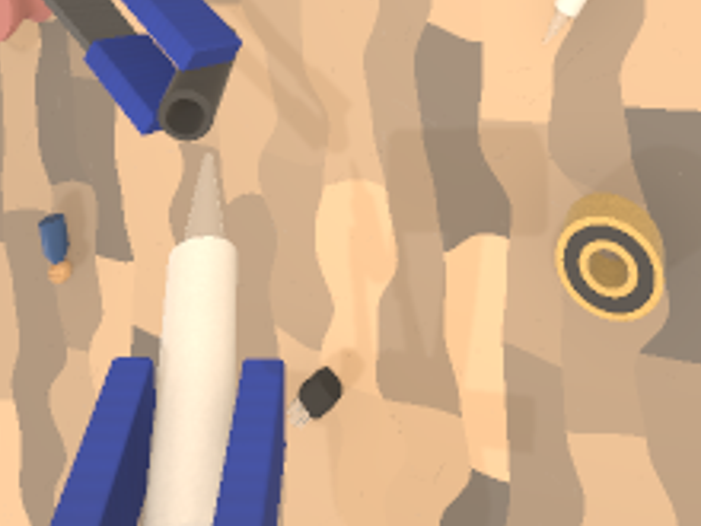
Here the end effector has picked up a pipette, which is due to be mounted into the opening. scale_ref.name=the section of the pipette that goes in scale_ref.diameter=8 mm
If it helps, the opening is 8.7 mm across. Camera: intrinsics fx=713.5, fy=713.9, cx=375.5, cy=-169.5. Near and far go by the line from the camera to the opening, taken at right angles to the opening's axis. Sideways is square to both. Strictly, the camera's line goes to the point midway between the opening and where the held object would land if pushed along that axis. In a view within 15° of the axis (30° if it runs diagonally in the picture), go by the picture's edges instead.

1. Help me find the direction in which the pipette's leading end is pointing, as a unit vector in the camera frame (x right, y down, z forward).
[-0.15, -0.50, 0.85]
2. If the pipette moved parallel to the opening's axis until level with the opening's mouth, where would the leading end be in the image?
(217, 129)
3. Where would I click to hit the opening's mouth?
(185, 116)
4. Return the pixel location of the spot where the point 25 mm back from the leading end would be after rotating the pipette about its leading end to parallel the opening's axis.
(178, 247)
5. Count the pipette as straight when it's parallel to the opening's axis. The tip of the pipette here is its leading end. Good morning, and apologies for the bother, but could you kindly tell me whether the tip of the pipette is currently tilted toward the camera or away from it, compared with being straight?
Toward
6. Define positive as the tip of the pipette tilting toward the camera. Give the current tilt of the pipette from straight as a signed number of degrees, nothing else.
16
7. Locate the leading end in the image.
(208, 155)
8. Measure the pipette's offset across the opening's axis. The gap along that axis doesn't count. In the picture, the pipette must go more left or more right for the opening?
More left
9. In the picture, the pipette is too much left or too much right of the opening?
Too much right
